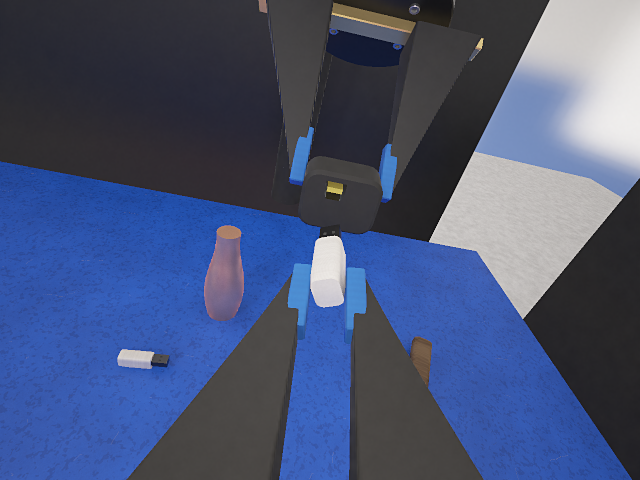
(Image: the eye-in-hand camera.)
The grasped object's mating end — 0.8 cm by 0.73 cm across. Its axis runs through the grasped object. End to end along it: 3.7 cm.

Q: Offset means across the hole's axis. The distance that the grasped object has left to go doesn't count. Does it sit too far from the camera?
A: Yes.

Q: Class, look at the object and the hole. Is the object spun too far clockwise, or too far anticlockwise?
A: anticlockwise

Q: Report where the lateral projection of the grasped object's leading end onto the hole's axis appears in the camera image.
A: [334, 202]

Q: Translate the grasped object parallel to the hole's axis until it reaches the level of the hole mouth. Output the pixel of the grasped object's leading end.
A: [332, 221]

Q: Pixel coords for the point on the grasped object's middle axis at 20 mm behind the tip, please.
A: [329, 261]

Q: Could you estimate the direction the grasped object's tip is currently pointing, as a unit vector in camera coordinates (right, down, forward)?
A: [0.07, -0.55, 0.83]

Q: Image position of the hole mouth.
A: [334, 191]

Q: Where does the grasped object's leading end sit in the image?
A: [331, 233]

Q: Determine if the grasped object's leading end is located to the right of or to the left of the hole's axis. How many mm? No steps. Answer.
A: 0.2 mm left

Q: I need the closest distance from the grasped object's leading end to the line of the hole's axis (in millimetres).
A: 14.5
